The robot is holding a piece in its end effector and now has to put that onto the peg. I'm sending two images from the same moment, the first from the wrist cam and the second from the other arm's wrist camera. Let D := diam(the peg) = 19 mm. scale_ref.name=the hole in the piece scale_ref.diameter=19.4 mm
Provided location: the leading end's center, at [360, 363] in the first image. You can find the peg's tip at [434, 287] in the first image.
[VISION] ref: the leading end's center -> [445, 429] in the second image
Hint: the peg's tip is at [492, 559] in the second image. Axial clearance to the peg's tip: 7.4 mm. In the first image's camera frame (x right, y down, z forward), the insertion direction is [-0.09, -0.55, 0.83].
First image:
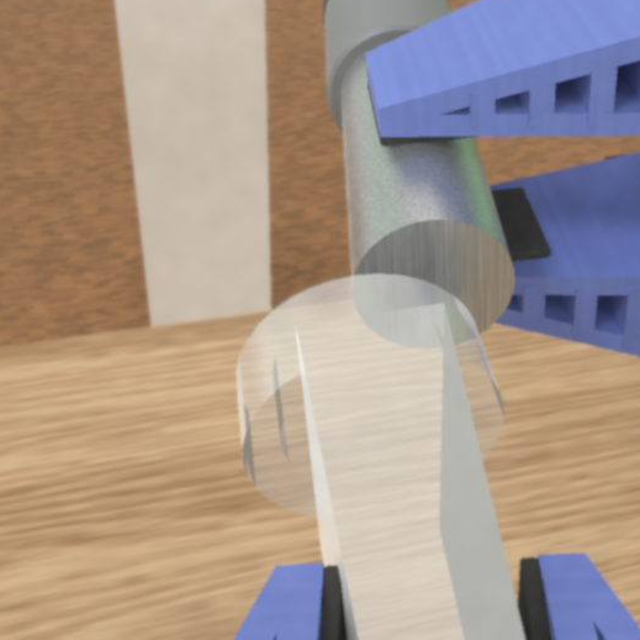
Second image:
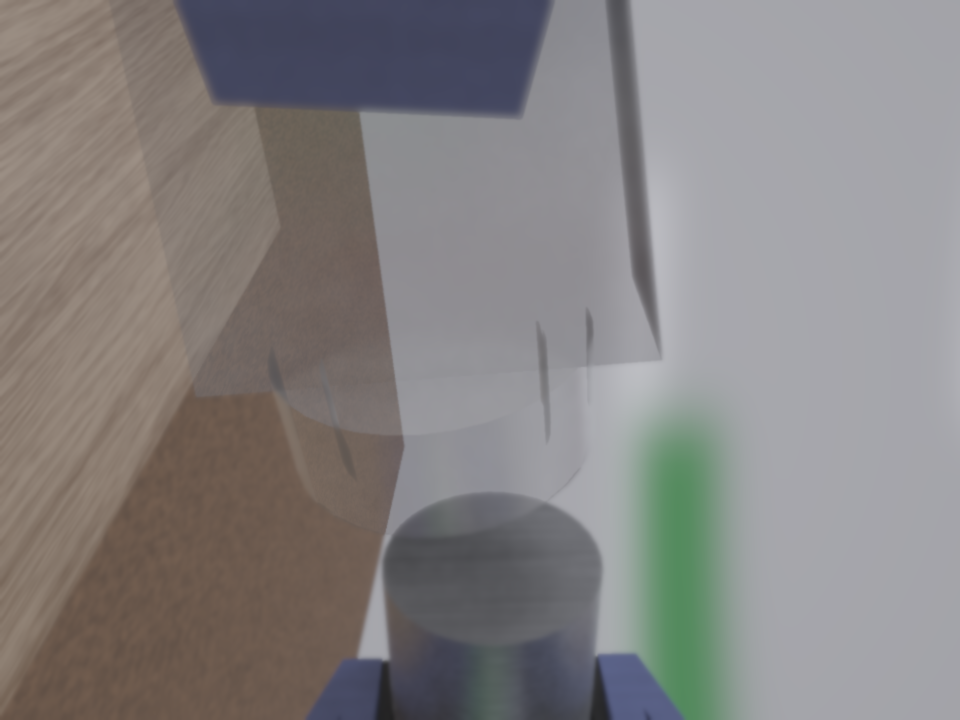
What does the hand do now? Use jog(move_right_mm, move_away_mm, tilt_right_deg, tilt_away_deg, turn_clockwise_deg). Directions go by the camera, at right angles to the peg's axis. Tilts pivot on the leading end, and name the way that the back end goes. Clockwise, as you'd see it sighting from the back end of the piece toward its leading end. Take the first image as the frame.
jog(9.4, -3.7, -6, -5, 0)
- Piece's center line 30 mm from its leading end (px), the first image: [414, 615]
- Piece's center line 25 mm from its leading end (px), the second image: [405, 168]
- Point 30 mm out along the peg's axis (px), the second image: [493, 222]
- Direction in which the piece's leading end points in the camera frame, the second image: [0.09, 0.82, 0.56]
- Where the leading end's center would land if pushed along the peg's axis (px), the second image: [447, 494]
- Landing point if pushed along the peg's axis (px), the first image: [357, 321]
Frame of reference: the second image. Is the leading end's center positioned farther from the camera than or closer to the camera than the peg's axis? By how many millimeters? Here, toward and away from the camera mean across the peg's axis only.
Farther, 9.3 mm
